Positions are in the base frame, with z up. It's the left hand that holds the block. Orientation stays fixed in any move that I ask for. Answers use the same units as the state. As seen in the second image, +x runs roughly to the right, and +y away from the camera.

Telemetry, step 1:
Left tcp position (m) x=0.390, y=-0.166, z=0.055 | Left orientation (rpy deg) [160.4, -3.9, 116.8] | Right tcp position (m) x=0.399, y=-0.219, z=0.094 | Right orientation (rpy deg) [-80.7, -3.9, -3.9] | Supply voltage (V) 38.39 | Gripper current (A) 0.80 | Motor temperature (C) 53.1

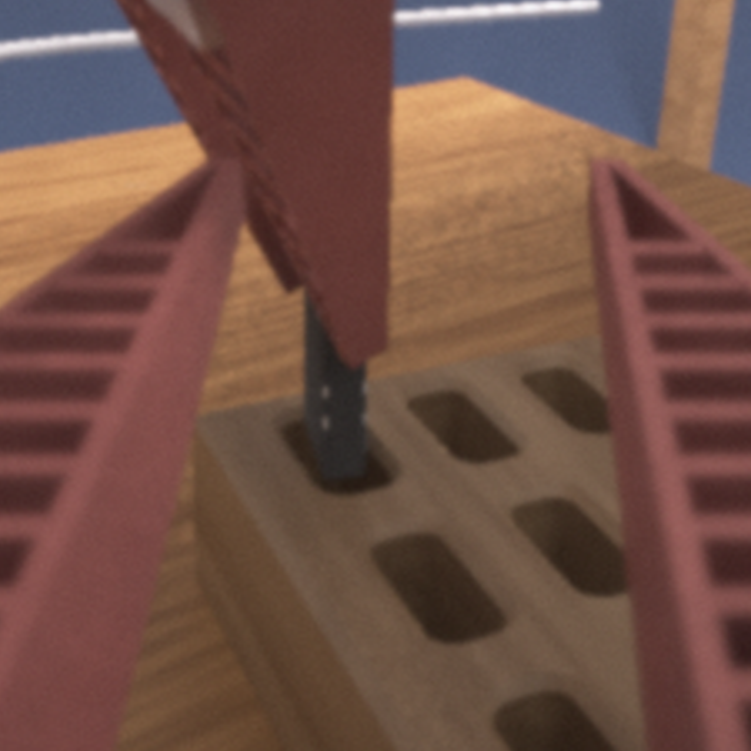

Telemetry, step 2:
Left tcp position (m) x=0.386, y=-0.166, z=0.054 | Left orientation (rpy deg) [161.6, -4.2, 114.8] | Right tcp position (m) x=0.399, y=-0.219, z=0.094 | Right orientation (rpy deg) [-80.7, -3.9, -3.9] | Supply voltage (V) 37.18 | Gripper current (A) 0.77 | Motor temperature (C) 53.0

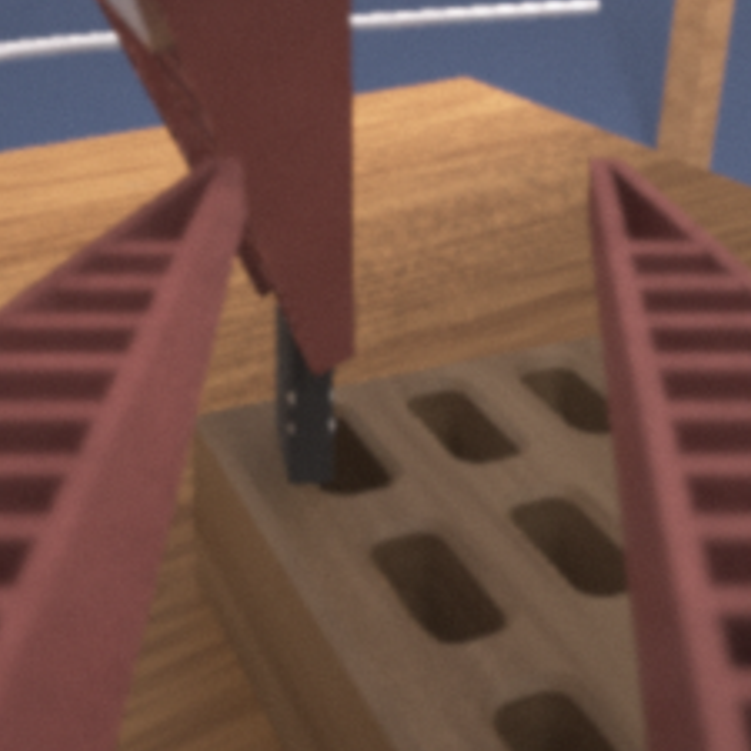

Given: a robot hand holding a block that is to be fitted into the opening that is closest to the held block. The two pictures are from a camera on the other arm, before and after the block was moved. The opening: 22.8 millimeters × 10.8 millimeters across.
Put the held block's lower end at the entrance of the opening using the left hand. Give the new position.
x=0.391, y=-0.164, z=0.053
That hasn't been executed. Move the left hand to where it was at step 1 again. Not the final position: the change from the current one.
x=0.004, y=0.000, z=0.001
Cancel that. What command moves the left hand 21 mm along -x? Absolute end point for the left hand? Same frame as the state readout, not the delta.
x=0.365, y=-0.166, z=0.054
